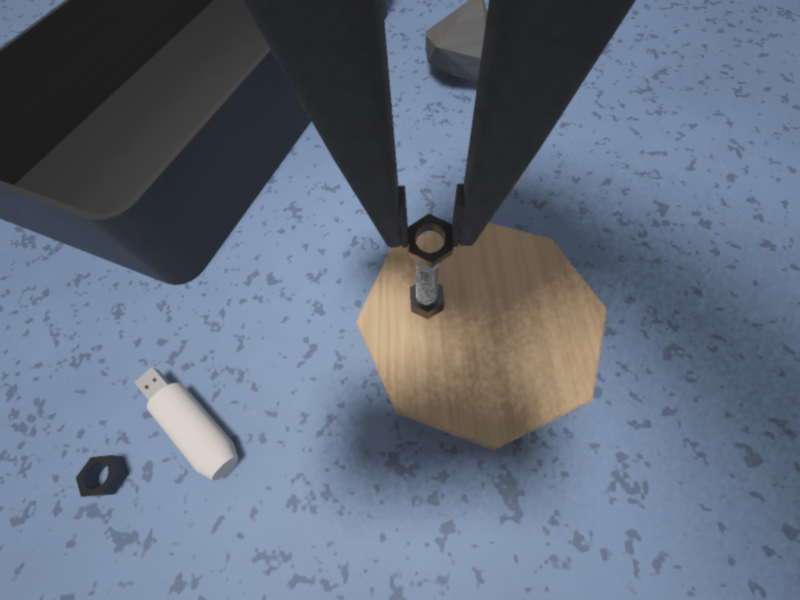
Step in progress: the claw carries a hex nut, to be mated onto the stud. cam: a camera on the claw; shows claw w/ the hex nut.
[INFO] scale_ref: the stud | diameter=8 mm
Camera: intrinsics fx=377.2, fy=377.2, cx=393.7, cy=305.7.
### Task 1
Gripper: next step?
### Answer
Tilt the hex nut's top 20 degrees away from the camera, pivoting on its lower end. Shift the hex nut 1 mm left. Then slide it straight on.
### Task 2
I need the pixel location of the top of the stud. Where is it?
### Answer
(427, 261)
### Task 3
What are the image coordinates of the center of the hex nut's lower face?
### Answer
(429, 244)
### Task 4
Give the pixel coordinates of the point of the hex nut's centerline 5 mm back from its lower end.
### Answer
(430, 239)
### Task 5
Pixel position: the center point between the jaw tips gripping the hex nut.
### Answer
(429, 238)
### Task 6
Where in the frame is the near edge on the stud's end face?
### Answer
(427, 271)
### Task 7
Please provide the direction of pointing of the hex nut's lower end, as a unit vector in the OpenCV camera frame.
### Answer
[0.08, 0.11, 0.99]
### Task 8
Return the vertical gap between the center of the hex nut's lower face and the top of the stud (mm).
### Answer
9
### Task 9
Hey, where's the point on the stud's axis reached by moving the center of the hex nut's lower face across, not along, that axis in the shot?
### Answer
(427, 245)
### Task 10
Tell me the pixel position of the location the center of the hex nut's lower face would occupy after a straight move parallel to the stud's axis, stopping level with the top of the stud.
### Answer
(429, 260)
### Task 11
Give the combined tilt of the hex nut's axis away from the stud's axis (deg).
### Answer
20
